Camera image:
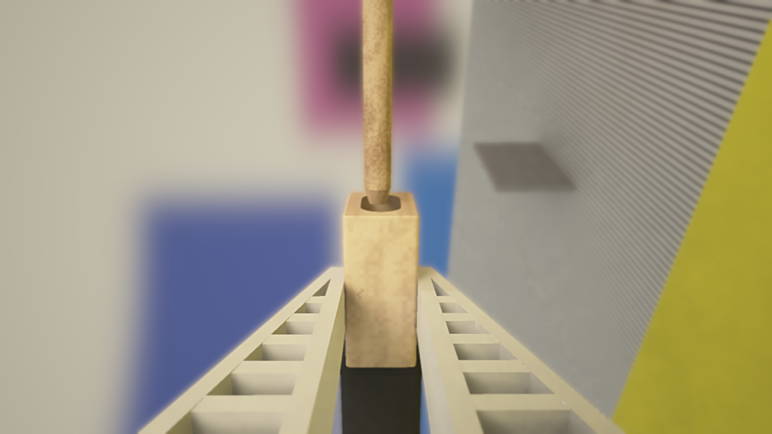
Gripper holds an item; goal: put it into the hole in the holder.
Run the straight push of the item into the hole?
Yes. It's lined up and straight, so slide it straight in.
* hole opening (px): [380, 202]
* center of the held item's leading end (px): [377, 200]
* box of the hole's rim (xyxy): [360, 194, 401, 211]
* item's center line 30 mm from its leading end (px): [377, 65]
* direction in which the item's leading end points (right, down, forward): [0.00, 0.96, 0.27]
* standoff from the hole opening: 0 mm
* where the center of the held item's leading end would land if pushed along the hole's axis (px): [377, 201]
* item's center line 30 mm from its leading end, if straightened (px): [377, 65]
